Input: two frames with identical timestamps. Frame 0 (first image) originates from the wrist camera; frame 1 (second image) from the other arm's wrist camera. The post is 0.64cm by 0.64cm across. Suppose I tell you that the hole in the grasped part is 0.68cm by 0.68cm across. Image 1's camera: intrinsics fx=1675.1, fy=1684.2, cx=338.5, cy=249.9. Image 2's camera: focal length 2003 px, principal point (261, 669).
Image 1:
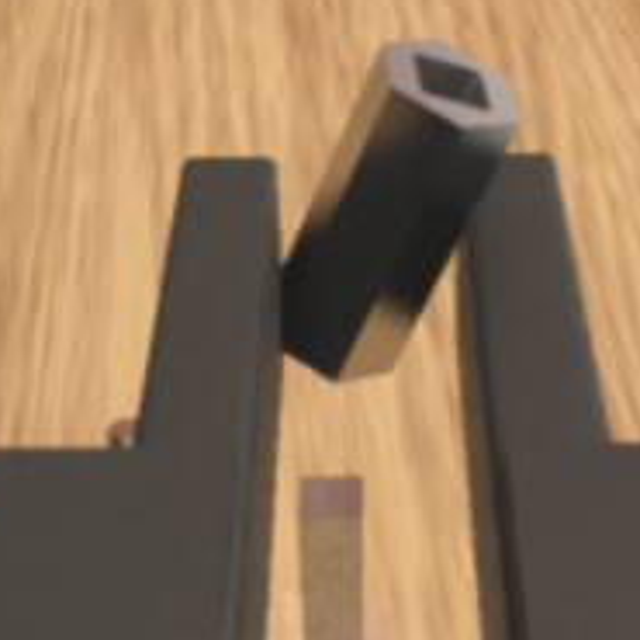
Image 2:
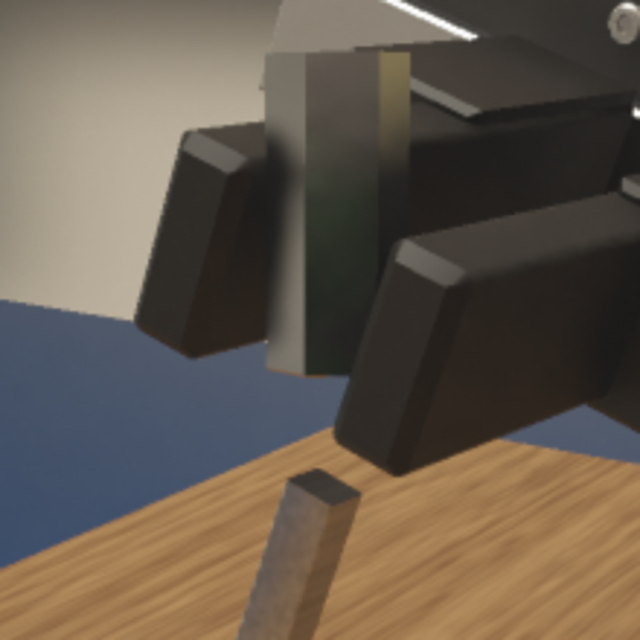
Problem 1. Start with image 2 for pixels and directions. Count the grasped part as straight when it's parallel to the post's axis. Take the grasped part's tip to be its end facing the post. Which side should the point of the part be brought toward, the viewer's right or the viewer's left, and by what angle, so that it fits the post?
The viewer's left, 17.8°
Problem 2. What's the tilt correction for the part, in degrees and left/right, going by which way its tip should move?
17.8° left
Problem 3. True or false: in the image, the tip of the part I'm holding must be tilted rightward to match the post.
False
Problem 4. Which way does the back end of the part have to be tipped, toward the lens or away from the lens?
Toward the lens
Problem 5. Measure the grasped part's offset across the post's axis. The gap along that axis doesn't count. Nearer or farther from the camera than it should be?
nearer
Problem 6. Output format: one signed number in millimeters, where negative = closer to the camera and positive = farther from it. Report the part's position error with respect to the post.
-5.2
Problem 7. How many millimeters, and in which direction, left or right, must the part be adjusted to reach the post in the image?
2.7 mm, right
